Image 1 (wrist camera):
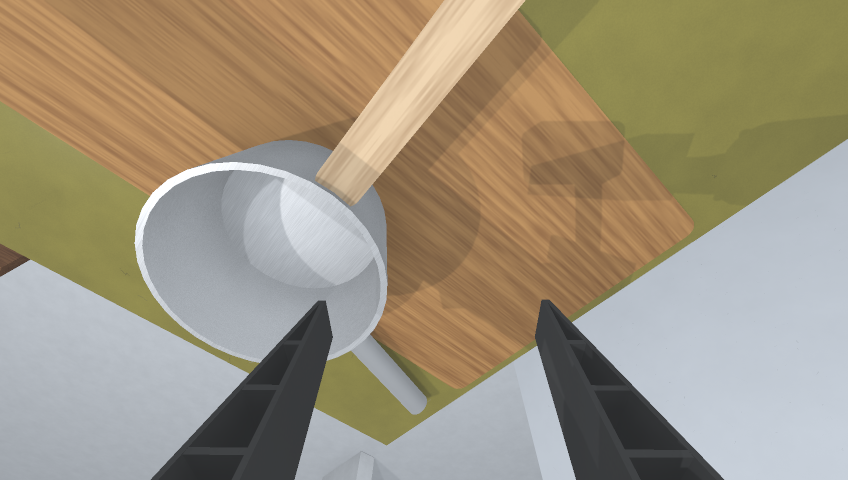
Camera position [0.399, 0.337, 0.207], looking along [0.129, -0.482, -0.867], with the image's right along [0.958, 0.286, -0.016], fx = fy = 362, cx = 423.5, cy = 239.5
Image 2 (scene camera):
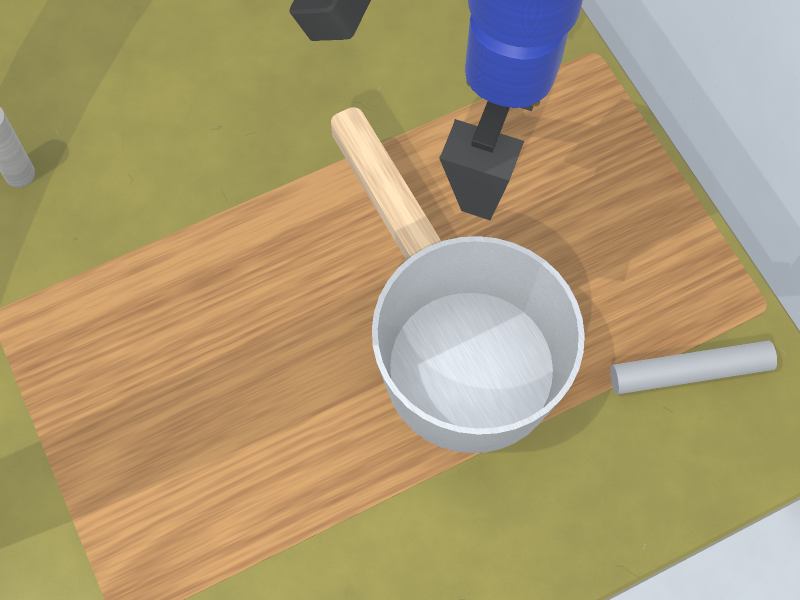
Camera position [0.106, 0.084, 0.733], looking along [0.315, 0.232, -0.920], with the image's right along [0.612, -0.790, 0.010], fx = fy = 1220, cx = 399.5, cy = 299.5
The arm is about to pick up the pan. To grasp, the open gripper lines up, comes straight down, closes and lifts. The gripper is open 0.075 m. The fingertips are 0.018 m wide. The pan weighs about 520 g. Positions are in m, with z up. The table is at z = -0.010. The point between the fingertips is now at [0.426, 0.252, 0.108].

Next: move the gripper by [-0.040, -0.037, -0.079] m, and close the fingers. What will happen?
It's held firmly, and lifts cleanly.

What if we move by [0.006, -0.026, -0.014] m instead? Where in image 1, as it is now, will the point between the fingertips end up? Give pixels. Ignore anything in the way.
[427, 344]
